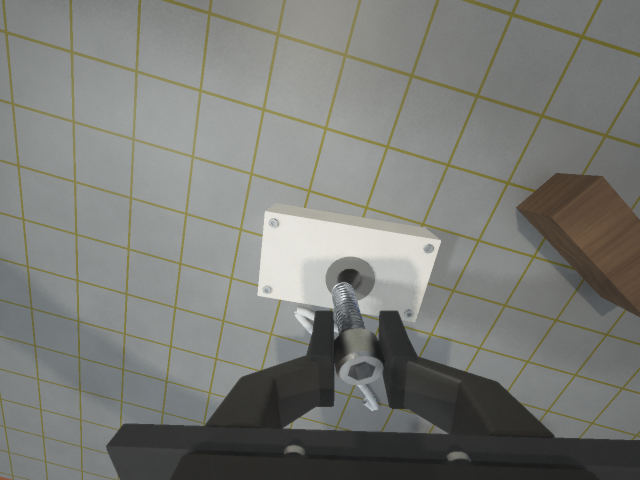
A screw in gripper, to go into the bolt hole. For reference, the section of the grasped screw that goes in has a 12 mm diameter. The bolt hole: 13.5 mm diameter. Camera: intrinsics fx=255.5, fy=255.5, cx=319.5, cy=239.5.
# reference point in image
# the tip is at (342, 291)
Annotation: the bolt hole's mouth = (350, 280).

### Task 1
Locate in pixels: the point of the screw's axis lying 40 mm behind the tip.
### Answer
(358, 357)
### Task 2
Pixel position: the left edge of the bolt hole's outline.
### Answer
(338, 280)
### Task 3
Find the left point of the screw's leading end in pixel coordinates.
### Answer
(331, 292)
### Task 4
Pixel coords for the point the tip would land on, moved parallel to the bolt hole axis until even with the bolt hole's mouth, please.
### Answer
(342, 280)
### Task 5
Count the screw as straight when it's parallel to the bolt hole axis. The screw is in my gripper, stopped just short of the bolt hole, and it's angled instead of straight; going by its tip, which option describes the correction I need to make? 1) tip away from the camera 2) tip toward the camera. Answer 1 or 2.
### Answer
1
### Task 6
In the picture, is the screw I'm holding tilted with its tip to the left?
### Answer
Yes
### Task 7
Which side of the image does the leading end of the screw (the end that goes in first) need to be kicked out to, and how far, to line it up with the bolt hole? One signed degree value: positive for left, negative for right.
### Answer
-6.6°
